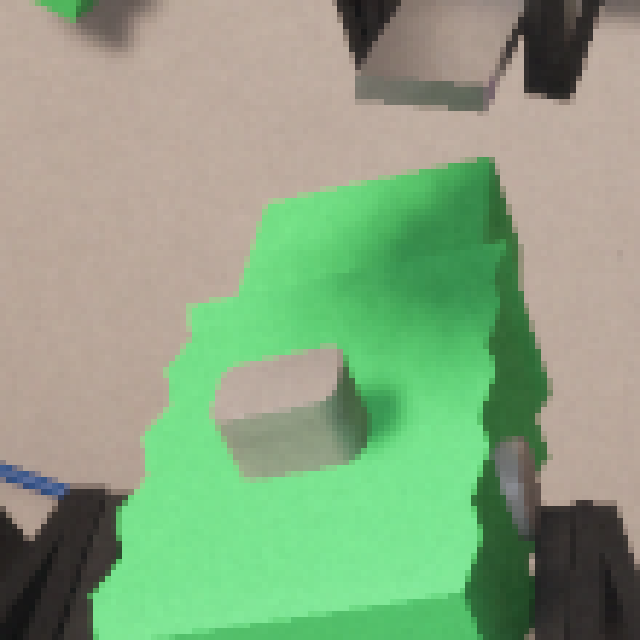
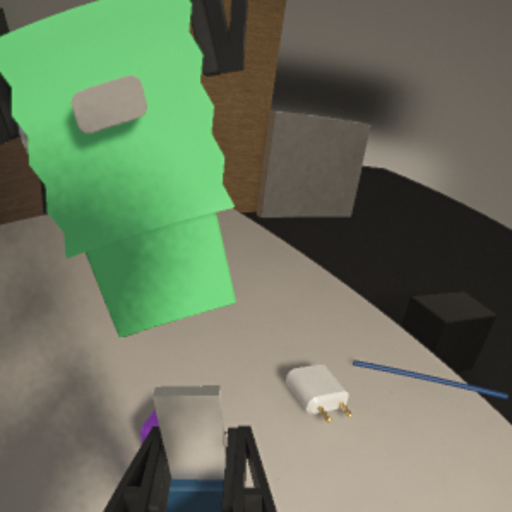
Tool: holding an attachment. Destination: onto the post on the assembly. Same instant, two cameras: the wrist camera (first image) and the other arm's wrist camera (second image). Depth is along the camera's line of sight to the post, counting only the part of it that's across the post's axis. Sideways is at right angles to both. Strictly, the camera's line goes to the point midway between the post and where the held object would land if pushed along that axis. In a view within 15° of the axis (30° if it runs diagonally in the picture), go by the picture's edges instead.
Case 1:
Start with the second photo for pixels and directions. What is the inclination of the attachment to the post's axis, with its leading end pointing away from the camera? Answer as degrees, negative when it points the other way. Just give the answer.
-2.0
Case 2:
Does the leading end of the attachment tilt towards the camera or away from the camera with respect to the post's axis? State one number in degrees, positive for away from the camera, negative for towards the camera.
-2.0
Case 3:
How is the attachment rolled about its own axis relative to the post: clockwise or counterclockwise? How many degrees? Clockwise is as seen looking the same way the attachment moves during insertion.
counterclockwise, 14.7°
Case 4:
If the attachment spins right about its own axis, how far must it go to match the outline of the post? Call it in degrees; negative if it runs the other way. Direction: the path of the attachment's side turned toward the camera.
-14.7
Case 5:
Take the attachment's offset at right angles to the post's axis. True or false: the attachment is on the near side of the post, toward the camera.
False
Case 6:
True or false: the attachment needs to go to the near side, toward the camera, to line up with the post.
True
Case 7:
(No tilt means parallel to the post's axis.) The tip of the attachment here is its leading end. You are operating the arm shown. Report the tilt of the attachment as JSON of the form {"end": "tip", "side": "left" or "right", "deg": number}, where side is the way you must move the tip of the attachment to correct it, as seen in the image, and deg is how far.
{"end": "tip", "side": "left", "deg": 8.6}
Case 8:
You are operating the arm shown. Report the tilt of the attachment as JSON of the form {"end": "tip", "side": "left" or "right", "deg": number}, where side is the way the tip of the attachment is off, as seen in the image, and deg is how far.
{"end": "tip", "side": "right", "deg": 8.6}
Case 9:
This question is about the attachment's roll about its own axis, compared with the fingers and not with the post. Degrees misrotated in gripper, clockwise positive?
-14.7°
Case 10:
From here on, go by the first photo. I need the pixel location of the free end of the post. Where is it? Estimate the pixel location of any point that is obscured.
[420, 93]
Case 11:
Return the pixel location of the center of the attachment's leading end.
[394, 229]
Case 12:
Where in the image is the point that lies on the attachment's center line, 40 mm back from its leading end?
[327, 588]
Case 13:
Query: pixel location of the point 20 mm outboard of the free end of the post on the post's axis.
[354, 213]
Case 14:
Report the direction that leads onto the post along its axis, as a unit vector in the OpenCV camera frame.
[0.17, -0.72, 0.67]
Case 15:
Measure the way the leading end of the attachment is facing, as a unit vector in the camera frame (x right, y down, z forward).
[0.02, -0.74, 0.68]
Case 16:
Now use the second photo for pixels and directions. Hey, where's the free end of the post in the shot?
[186, 390]
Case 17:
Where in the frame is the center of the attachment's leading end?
[174, 307]
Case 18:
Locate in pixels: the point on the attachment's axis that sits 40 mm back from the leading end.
[103, 66]
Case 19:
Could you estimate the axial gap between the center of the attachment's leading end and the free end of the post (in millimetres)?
14 mm
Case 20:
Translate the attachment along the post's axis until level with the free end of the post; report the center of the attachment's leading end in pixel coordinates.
[183, 371]
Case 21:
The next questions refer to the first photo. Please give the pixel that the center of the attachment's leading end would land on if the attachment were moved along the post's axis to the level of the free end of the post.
[434, 148]
